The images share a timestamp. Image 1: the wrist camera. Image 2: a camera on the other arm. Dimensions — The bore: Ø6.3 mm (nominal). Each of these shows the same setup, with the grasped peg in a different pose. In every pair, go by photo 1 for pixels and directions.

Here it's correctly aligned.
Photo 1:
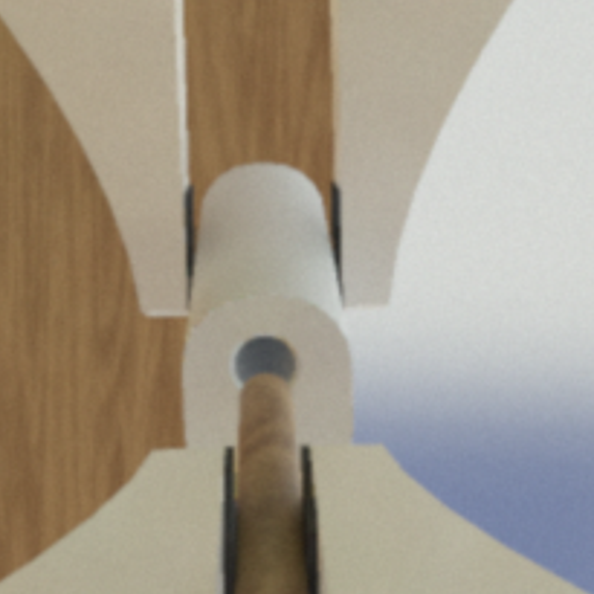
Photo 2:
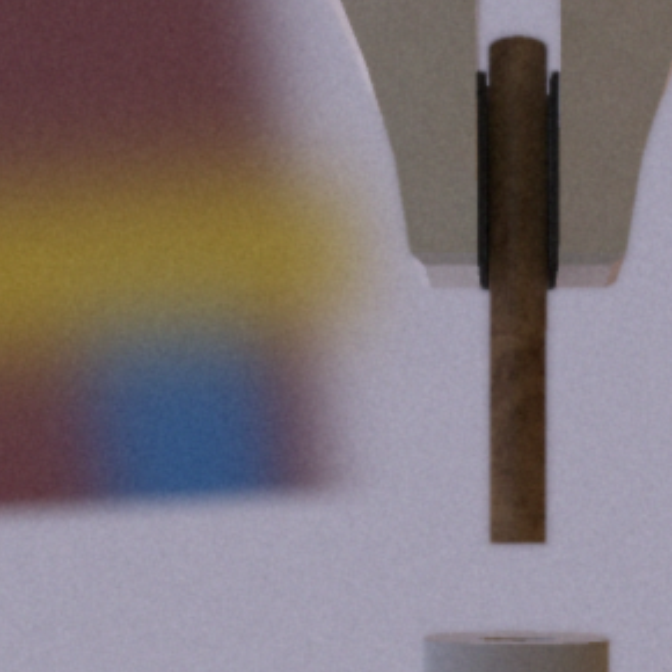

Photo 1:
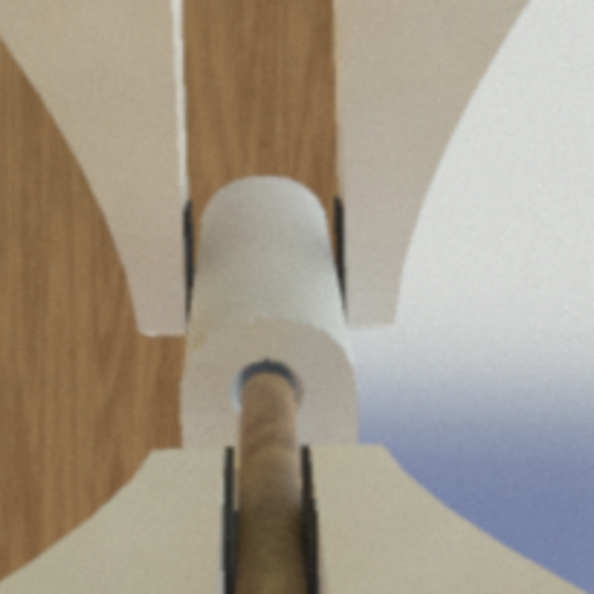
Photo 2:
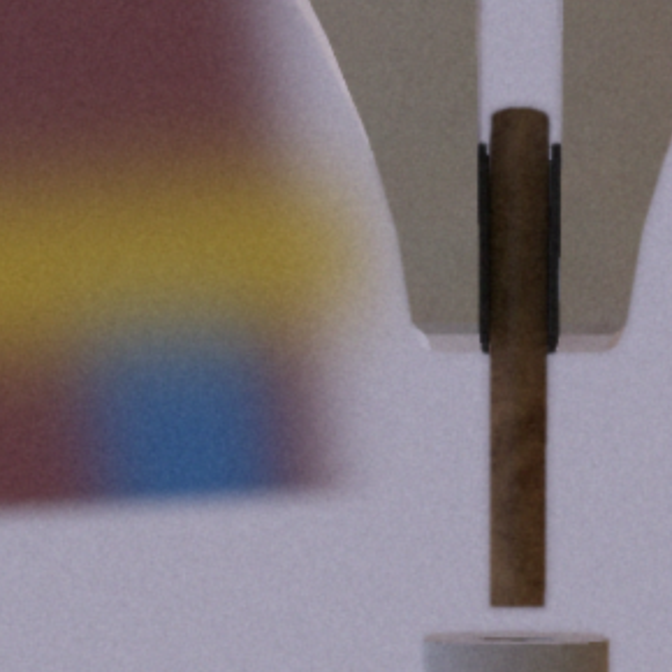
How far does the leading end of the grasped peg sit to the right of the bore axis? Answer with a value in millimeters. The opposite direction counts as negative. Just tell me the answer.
0.0
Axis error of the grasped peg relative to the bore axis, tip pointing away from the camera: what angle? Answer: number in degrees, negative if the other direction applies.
0
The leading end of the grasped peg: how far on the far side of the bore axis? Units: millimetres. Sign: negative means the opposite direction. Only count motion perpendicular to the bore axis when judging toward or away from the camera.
-0.5
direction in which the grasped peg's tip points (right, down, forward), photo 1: [0.01, -0.26, 0.97]

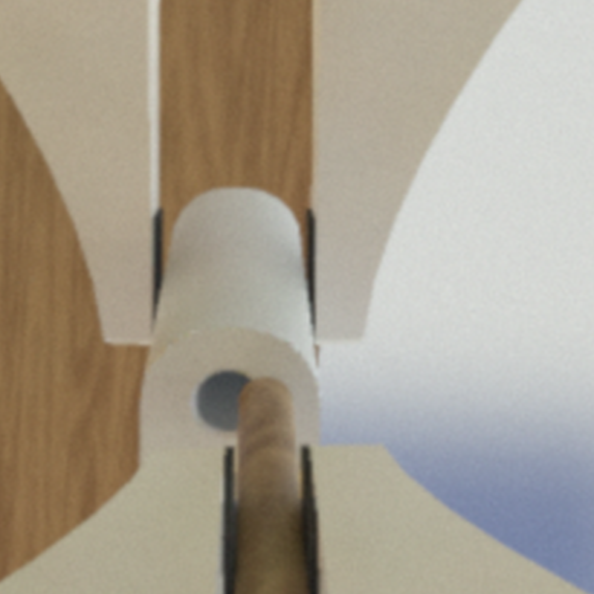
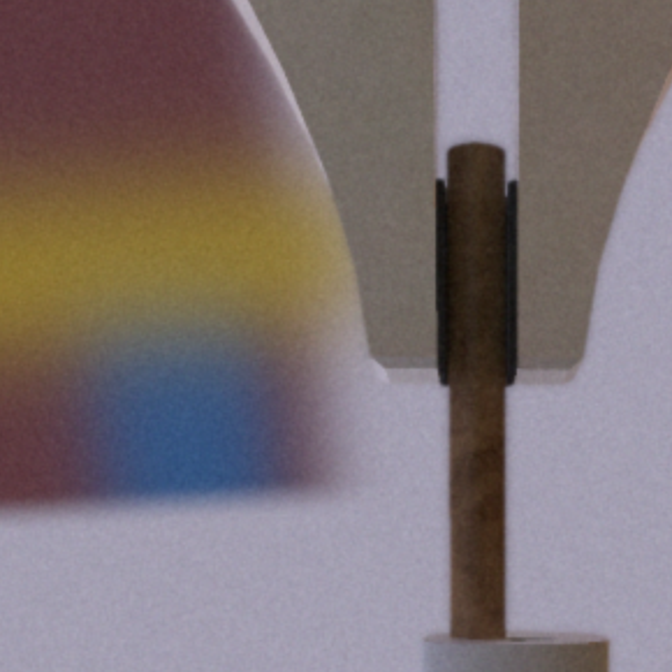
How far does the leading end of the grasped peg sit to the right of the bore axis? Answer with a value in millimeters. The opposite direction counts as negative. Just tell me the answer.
3.6
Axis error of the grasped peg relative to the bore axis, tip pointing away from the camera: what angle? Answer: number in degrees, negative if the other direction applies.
0
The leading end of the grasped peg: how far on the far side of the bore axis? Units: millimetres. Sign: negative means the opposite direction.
-0.1
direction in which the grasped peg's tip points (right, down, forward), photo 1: [0.00, -0.24, 0.97]
